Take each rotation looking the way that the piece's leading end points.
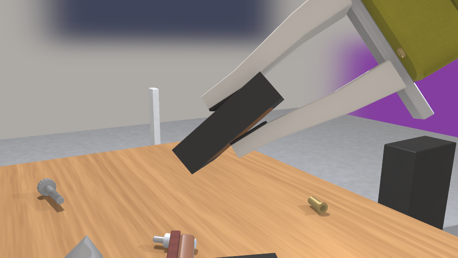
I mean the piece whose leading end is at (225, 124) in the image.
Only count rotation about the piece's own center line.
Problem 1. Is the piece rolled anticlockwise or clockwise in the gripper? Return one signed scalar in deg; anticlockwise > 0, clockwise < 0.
-9
